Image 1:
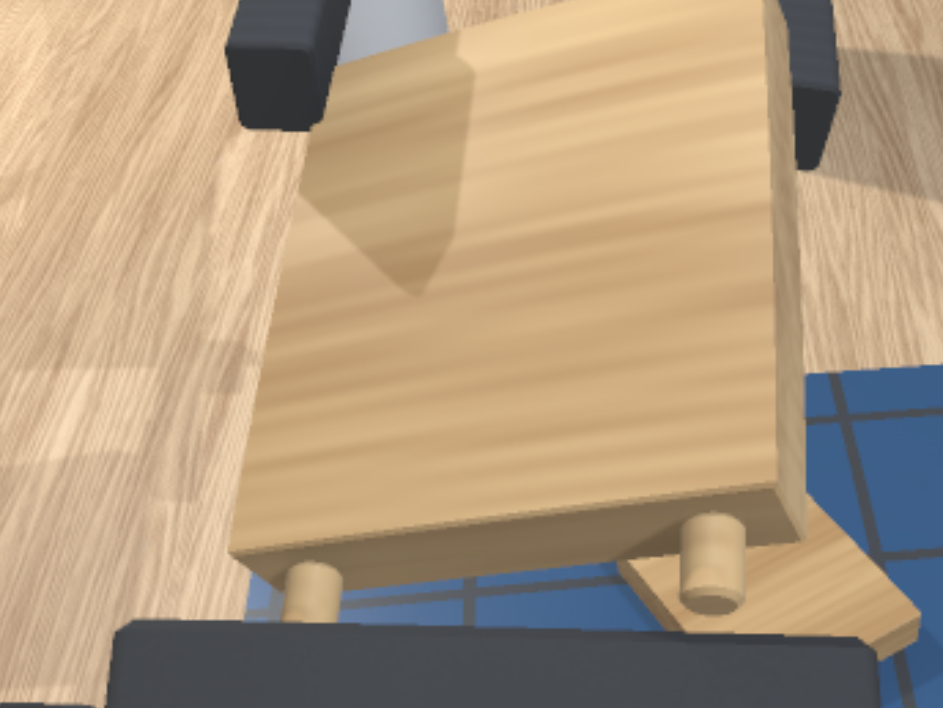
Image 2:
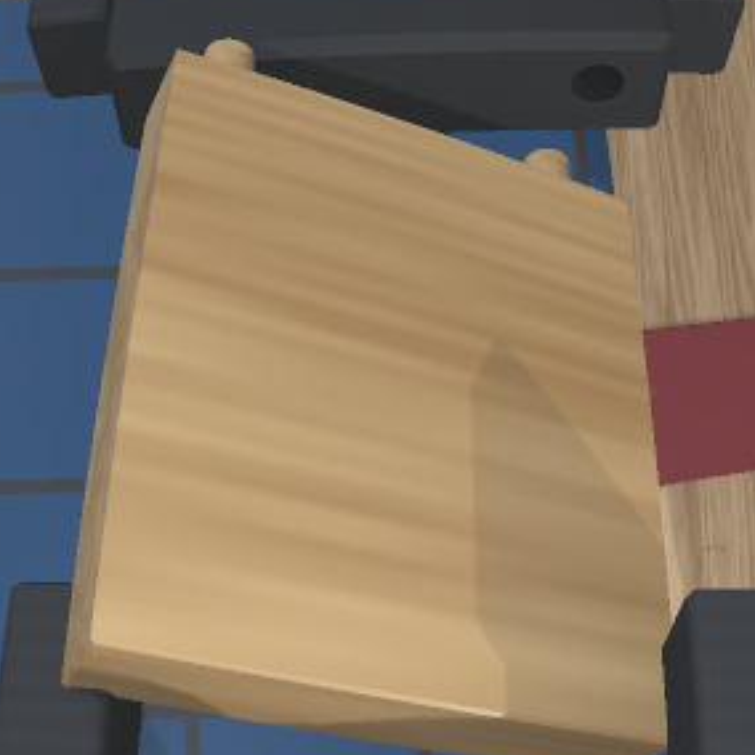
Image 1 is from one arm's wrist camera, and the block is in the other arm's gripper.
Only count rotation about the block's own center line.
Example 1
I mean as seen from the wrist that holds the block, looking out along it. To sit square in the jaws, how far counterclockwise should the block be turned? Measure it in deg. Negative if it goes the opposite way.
+25
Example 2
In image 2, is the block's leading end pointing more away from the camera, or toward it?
away
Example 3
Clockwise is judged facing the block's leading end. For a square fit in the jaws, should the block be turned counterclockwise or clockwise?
clockwise
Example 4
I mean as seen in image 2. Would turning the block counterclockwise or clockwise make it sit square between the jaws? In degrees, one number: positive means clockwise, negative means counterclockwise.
-25
